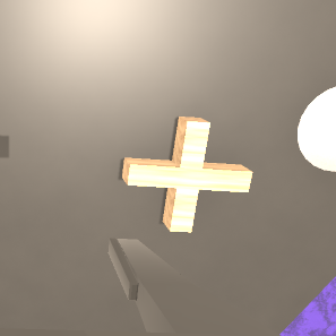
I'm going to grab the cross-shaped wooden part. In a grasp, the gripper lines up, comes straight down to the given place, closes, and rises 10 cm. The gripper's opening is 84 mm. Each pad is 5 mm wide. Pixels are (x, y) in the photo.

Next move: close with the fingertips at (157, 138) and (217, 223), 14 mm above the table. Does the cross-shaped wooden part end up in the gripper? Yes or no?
Yes
